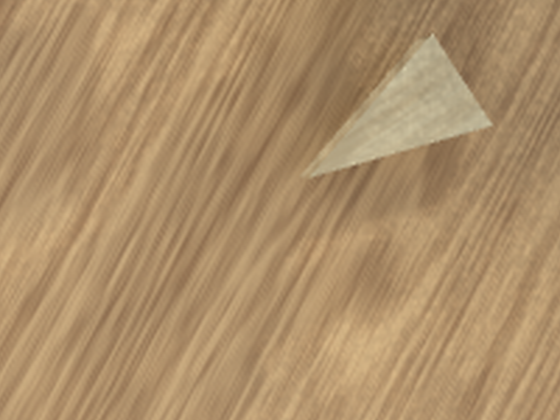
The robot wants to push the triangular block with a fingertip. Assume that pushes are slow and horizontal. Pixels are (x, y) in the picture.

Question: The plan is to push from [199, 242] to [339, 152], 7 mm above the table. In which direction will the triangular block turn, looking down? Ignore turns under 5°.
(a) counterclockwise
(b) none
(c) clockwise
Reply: b
